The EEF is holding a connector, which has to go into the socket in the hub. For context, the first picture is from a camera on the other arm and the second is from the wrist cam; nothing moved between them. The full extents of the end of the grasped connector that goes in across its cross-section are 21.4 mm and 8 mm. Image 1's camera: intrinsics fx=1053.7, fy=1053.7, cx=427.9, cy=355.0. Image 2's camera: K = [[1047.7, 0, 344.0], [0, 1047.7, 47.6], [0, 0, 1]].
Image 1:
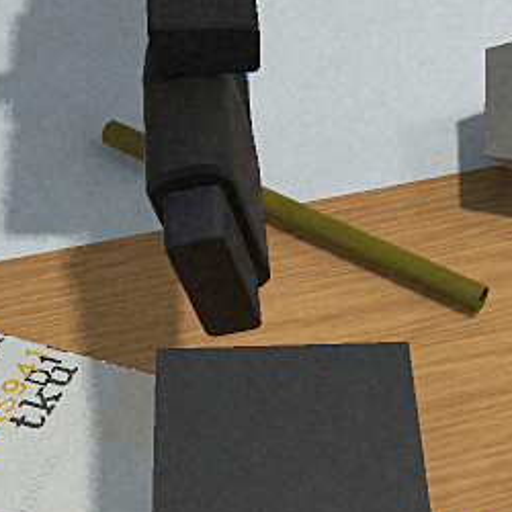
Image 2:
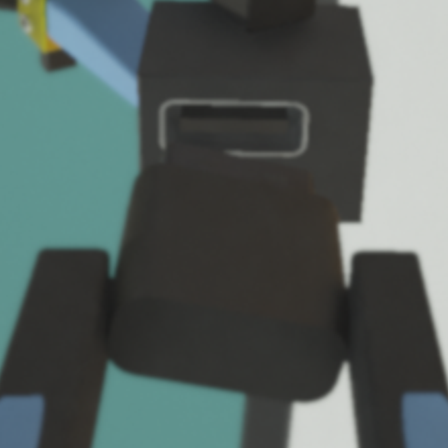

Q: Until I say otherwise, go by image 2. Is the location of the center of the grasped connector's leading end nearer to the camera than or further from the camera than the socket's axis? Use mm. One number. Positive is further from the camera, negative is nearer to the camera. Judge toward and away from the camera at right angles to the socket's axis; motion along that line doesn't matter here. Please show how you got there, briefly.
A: Image 2: leading end at [234, 179], socket at [234, 128]
Image 1: leading end at [216, 290], socket at [244, 413]
Let g be the gap along the axis, d the offset away from image 2's camera, and s the offset to the right in image 2
s ≈ 0.4 mm
In image 2 it looks 7.1 mm out along the axis: 0.52 g + 0.86 d = 7.1
In image 1 it looks 16.3 mm out along the axis: 0.86 g + 0.01 d - 0.5 s = 16.3
Solving: g = 19.2 mm, d = -3.4 mm
=> -3.4
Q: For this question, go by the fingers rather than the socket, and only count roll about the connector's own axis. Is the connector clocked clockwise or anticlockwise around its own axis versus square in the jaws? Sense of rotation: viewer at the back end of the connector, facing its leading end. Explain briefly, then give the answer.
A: Across its leading end, its midline runs from [160, 163] to [307, 194]
Square in the fingers, that would run from [158, 177] to [310, 180]
So it's rolled about 13° clockwise
=> Clockwise
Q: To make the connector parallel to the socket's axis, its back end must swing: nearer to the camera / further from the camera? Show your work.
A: If it were straight, the connector would be seen about 34° from end-on
It's seen about 31° from end-on
Its back end leans 34 - 31 = 3° nearer to the camera, so its leading end points further from the camera
=> Further
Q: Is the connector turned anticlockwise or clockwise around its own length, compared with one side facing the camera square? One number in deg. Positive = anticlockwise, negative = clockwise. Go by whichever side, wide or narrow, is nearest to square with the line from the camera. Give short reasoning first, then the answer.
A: Across its leading end, its midline runs from [160, 163] to [307, 194]
Square to the camera, that would run from [158, 177] to [310, 180]
So it's rolled about 12° clockwise
=> -12
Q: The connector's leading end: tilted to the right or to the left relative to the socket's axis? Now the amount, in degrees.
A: 0°
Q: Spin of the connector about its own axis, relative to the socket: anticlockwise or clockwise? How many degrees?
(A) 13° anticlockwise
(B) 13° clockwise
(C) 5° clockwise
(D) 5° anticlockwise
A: B
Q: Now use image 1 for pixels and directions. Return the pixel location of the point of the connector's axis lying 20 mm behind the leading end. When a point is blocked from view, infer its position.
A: [208, 178]
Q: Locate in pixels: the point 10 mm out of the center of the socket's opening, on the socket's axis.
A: [242, 345]
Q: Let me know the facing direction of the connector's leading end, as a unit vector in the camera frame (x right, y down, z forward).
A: [0.16, 0.83, -0.53]
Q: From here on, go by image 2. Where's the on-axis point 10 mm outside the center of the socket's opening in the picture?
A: [232, 162]
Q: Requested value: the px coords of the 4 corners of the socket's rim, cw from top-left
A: [163, 103], [304, 106], [302, 153], [164, 150]
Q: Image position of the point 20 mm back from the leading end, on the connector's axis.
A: [231, 263]
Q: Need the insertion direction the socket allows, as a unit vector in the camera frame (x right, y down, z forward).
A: [-0.07, -0.45, 0.89]
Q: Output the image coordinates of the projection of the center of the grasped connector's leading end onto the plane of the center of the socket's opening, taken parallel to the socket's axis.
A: [237, 110]
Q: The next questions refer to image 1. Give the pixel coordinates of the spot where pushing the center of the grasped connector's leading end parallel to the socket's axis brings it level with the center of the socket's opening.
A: [217, 416]
